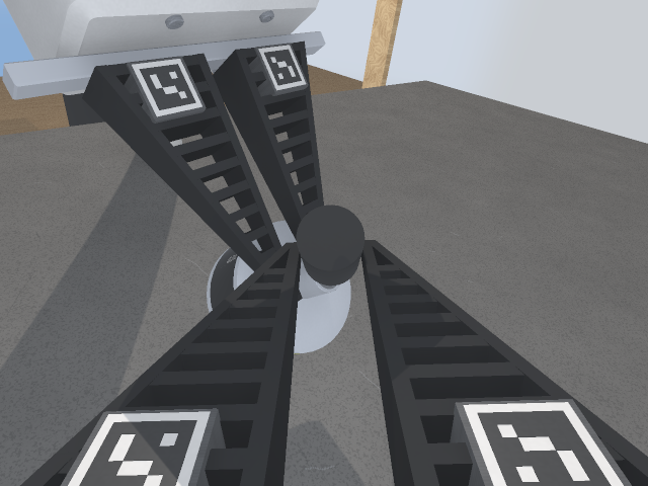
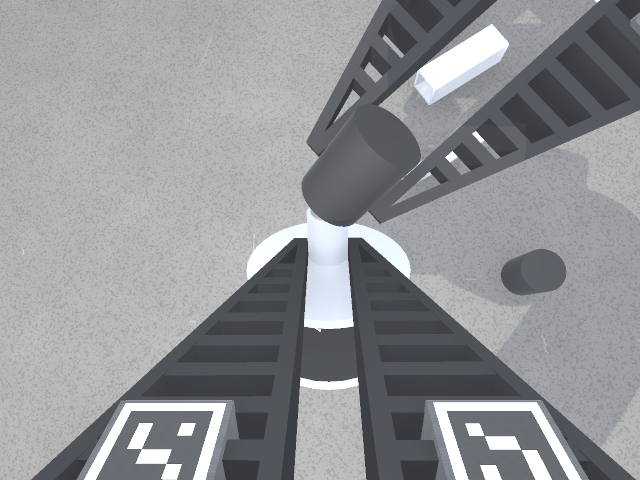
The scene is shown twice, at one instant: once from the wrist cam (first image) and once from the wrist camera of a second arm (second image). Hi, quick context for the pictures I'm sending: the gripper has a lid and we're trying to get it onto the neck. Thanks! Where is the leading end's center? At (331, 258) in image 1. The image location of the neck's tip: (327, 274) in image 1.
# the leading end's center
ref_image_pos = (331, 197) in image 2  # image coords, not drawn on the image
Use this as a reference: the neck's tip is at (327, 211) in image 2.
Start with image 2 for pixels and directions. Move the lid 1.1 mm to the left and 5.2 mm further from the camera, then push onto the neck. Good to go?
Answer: No. Swing the lid's tail end 32 deg to the left and 21 deg further from the camera, pivoting on its leading end. Then make that move, and slide it straight on.
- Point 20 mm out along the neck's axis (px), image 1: (366, 262)
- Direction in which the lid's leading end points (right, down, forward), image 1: [0.02, 0.27, 0.96]
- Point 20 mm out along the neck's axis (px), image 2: (327, 144)
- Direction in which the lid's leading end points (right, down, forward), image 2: [-0.50, 0.50, 0.71]
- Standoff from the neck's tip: 7.1 mm
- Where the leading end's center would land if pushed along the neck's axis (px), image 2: (331, 220)
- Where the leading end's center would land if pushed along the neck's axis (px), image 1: (318, 262)
